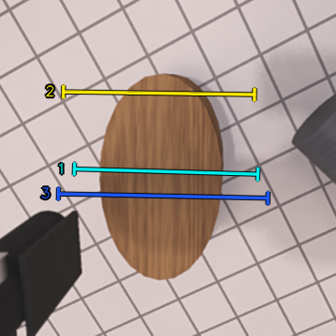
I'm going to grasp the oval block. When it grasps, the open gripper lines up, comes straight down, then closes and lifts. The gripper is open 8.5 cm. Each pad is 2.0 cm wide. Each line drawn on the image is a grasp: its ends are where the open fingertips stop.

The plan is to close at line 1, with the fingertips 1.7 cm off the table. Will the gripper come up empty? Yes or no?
No
